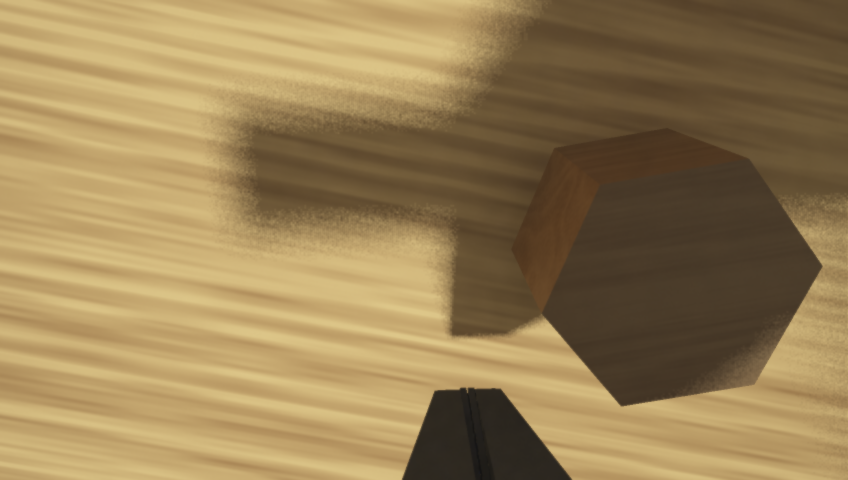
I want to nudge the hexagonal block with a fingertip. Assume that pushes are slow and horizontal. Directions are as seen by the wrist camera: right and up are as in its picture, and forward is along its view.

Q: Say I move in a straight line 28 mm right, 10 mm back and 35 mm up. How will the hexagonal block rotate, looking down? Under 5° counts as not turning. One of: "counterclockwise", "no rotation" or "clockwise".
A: clockwise
